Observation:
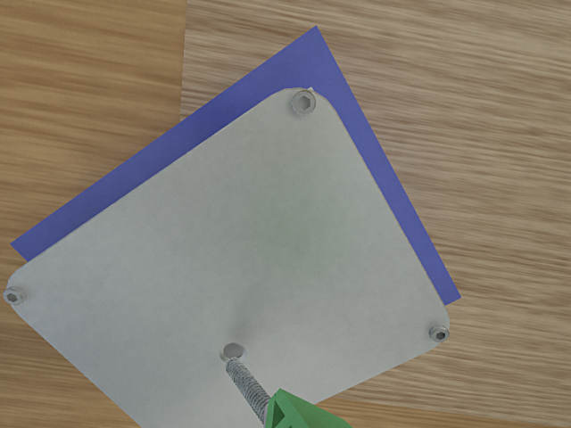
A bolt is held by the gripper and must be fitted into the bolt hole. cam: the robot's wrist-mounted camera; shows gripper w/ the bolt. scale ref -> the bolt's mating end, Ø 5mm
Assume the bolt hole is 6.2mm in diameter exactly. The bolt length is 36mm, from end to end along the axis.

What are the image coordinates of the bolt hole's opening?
(232,353)
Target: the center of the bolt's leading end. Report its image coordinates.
(232,364)
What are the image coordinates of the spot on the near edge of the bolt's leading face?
(233,357)
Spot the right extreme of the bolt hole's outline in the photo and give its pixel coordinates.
(242,355)
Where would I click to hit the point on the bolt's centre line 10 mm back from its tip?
(246,383)
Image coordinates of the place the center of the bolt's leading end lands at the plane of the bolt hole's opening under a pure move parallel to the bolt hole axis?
(234,353)
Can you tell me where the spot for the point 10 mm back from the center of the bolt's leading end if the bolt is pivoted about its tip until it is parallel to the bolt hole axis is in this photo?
(226,394)
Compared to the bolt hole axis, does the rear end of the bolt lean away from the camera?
no
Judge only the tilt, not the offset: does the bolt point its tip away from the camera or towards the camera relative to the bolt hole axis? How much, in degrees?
18 deg away
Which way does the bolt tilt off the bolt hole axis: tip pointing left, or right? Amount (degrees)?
28 deg left
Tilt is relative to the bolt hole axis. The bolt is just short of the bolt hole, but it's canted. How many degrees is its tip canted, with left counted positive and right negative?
+28°
